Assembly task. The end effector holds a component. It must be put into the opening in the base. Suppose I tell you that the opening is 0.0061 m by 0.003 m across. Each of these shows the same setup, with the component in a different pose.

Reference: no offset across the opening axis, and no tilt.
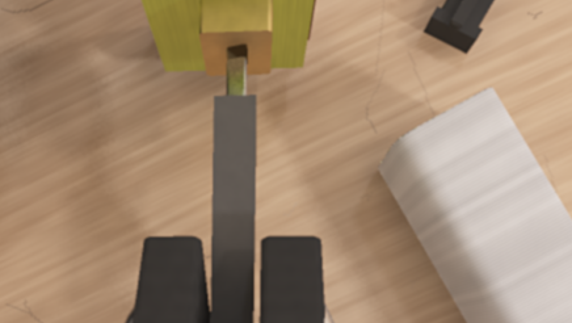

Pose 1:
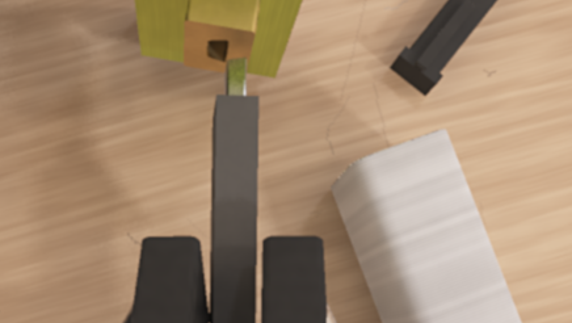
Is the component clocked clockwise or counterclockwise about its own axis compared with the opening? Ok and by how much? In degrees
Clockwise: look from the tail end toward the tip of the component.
Clockwise, 0.5°
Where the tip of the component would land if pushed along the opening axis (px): (237,49)

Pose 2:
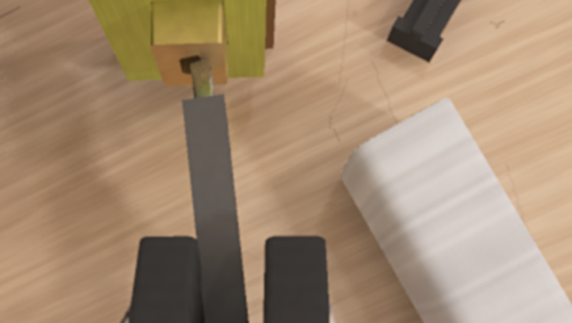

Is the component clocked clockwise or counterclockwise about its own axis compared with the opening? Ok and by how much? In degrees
0.0°
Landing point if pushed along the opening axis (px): (201,66)

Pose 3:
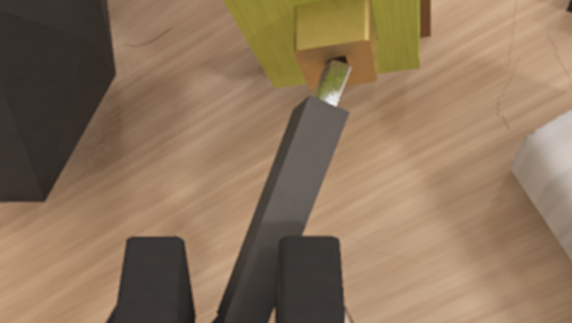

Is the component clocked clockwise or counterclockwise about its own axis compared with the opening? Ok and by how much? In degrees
Clockwise, 27.7°
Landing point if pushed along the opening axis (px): (336,61)
